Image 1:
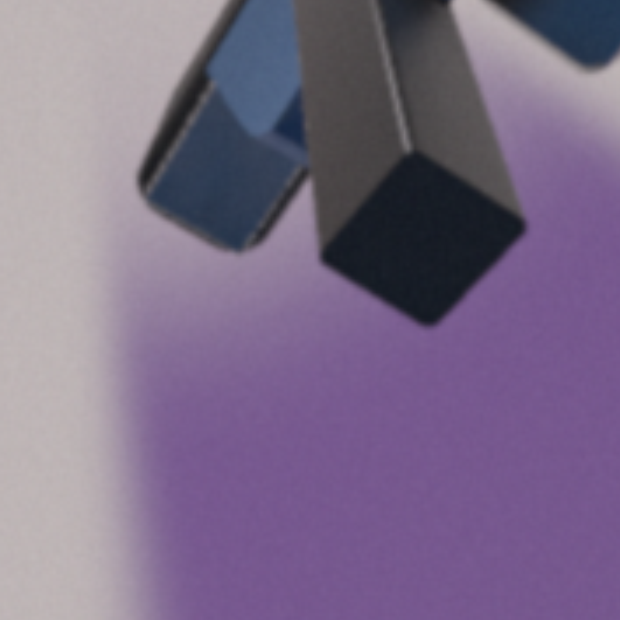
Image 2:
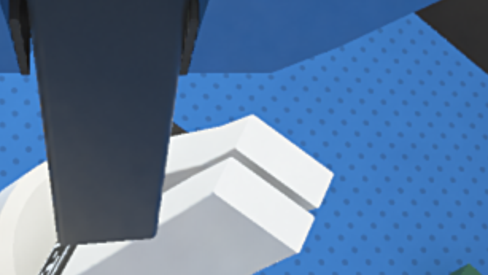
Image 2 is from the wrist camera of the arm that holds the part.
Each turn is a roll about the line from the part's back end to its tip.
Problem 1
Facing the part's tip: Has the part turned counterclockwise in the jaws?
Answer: no
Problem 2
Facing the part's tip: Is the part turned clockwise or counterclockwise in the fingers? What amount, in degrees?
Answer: clockwise, 5 deg
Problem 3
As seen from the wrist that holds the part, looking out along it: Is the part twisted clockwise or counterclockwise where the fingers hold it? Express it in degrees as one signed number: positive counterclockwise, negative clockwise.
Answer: +5
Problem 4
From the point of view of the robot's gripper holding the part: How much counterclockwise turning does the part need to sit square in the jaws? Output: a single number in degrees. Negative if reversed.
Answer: -5
